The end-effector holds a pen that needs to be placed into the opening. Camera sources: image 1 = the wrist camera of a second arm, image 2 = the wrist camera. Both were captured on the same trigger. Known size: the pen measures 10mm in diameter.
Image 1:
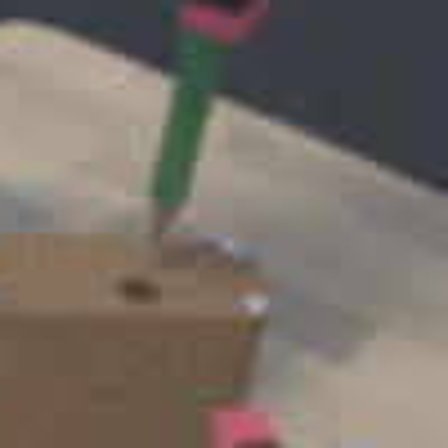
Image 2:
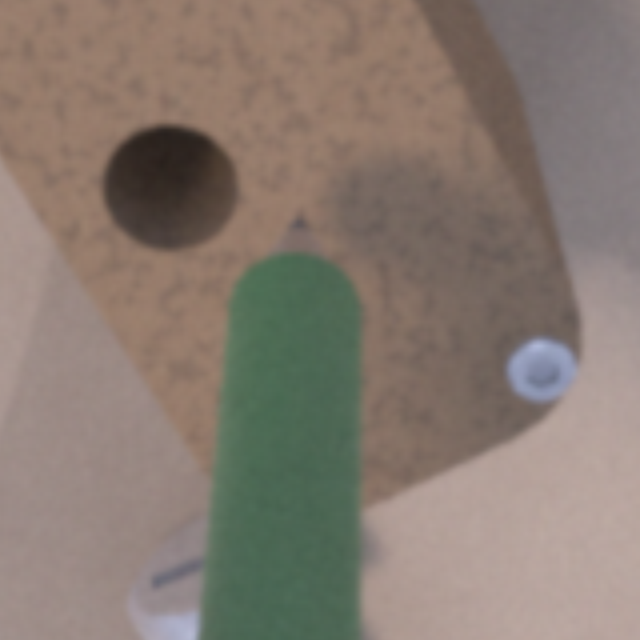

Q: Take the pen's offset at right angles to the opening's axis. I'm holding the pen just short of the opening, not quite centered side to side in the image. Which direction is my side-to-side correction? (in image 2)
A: Leftward.
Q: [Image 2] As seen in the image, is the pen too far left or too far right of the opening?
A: Too far right
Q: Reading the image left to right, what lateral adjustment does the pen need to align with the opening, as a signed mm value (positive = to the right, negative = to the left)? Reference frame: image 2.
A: -11 mm
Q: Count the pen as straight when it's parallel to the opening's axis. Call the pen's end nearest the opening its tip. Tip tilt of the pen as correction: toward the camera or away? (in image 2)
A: As correction, the tip should be tilted 4.3° away from the camera.
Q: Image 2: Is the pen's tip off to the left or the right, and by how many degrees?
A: The right, 1.7°
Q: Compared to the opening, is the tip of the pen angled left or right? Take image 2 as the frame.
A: Right.
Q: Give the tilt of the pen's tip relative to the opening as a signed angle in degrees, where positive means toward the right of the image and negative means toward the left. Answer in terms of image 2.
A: +1.7°
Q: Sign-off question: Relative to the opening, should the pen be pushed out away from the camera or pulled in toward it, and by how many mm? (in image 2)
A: Out away from the camera, 1 mm
